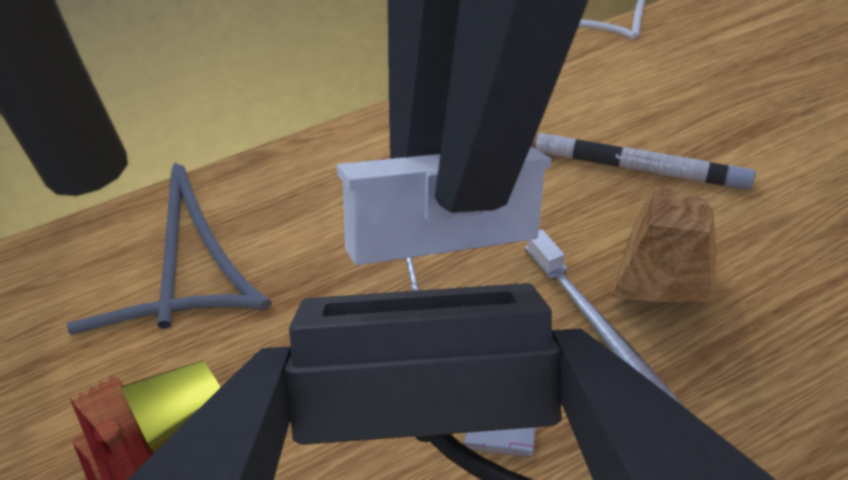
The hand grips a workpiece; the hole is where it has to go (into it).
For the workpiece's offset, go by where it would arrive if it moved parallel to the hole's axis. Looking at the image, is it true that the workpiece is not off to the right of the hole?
No

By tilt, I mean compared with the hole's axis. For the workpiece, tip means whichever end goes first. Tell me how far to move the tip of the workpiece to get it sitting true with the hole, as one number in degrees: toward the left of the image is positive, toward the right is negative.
-4.2°

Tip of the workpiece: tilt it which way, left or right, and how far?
4.2° to the right

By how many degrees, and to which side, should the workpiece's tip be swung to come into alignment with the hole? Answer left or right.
4.2 degrees, right

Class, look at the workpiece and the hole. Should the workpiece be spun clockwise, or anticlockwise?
clockwise

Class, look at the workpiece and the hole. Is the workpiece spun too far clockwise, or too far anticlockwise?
anticlockwise

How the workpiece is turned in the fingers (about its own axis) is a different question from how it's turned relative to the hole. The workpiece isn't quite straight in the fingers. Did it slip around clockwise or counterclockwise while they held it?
It slipped around clockwise, 9.4 degrees.

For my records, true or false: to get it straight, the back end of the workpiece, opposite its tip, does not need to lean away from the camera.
False

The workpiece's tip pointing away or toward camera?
away

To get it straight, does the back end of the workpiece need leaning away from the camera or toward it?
Away from the camera

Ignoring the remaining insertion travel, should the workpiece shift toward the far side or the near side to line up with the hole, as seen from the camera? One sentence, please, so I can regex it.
It should shift toward the far side.

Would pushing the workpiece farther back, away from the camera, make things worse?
No

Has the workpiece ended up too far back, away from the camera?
No
